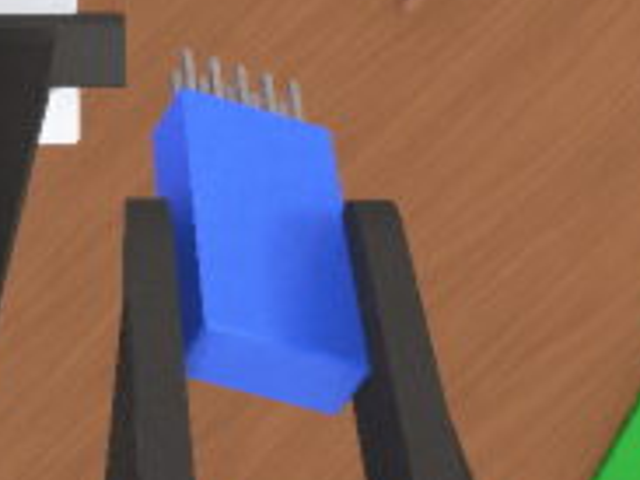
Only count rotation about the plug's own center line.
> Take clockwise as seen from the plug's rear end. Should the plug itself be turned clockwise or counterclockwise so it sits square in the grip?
Counterclockwise
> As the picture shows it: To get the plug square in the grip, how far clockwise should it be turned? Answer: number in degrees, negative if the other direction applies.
-21
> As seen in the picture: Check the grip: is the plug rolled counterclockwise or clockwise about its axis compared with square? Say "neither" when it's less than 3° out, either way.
Clockwise
